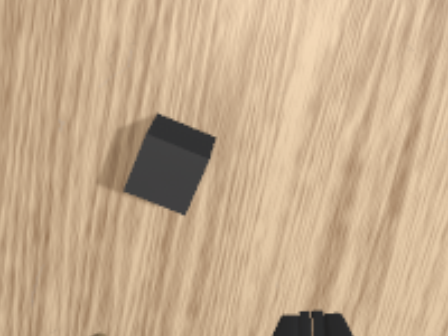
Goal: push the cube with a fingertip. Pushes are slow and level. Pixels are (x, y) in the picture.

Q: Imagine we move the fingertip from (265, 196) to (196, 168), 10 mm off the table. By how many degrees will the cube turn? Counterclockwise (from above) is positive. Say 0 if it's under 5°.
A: 0
